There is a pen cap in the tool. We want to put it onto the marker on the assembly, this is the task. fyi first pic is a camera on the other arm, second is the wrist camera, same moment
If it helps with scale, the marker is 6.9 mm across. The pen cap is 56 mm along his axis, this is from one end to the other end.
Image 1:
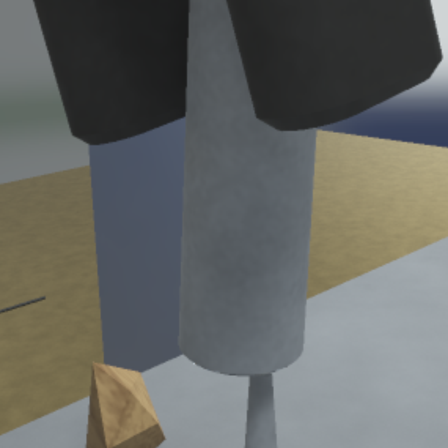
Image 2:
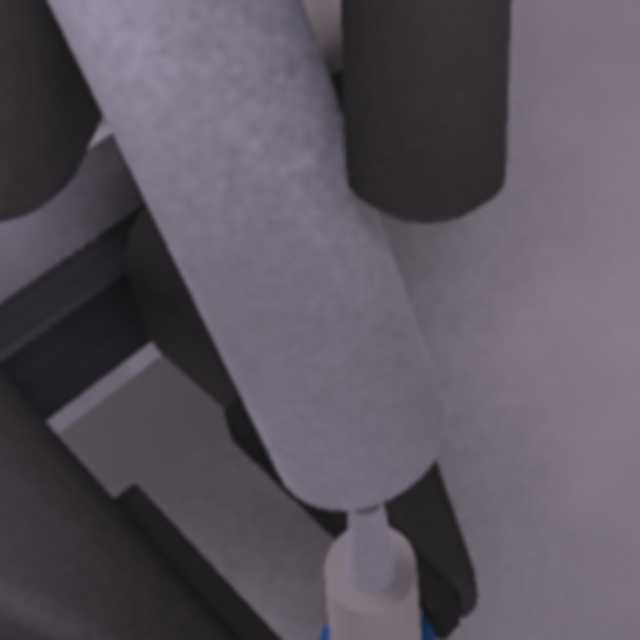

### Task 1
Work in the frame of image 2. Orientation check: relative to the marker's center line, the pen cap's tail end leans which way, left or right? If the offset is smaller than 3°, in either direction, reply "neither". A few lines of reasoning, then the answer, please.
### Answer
Leading end at (362, 435)
30 mm back along its center line: (200, 50)
If it were straight, that would be at (339, 110)
The difference has a component of 139.3 px left
At about 21.33 px/mm, that's 139.3 / 21.33 = 6.5 mm
Its tail end leans asin(6.5 / 30) = 13° that way, so its leading end points right
So: Left
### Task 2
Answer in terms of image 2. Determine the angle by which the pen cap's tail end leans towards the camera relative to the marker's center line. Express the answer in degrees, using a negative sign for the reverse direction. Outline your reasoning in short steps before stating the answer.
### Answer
Leading end at (362, 435)
30 mm back along its center line: (200, 50)
If it were straight, that would be at (339, 110)
The difference has a component of 88.8 px farther from the camera
At about 15.36 px/mm, that's 88.8 / 15.36 = 5.8 mm
Its tail end leans asin(5.8 / 30) = 11° that way, so its leading end points closer to the camera
So: -11
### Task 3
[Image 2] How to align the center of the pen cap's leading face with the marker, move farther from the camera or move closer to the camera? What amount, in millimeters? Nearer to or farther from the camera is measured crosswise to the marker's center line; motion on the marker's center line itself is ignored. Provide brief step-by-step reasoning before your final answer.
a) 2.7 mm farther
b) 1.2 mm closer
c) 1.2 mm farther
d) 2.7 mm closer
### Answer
Image 2: leading end at (362, 435), marker at (365, 498)
Image 1: leading end at (241, 345), marker at (260, 374)
Let g be the gap along the axis, d the offset away from image 2's camera, and s the offset to the right in image 2
s ≈ 0.1 mm
In image 2 it looks 3.7 mm out along the axis: 0.43 g + 0.9 d = 3.7
In image 1 it looks 2.4 mm out along the axis: 0.98 g - 0.17 d + 0.14 s = 2.4
Solving: g = 2.9 mm, d = 2.7 mm
So: d
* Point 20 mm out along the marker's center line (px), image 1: (260, 151)
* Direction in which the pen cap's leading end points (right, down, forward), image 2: [0.24, 0.79, 0.56]
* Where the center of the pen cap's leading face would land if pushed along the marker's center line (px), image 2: (363, 458)
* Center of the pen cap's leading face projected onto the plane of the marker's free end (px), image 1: (240, 380)
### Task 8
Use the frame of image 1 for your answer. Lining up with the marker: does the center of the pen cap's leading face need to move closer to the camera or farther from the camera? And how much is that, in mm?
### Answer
Farther, 2.0 mm
